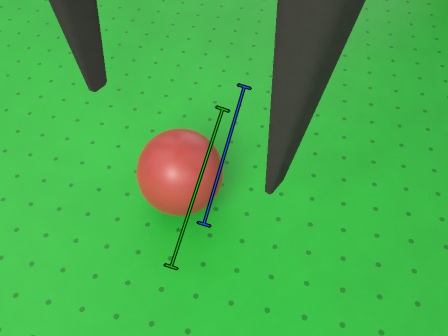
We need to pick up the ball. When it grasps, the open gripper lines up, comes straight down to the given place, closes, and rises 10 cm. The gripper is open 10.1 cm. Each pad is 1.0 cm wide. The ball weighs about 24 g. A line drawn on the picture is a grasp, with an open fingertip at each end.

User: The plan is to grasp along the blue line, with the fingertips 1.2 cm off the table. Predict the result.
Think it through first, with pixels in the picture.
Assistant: Open fingertips: (203, 224) and (244, 86)
Way in: clear.
The fingers overlap it by 2.6 cm from their tips.
They only catch its edge, so the first finger pushes it aside.
Answer: A finger catches its edge, and pushes it aside.
